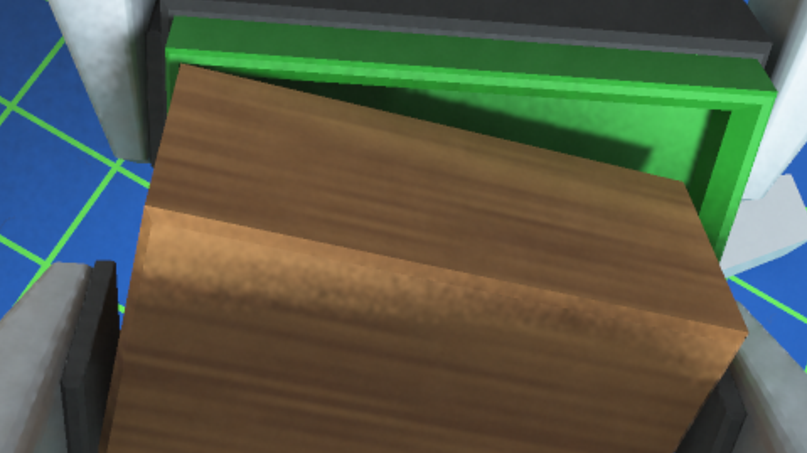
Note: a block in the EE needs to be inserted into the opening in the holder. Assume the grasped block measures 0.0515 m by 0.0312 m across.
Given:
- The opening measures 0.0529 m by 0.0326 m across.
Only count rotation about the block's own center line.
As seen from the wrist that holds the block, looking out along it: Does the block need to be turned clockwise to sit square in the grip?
no
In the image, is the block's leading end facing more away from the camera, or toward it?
away
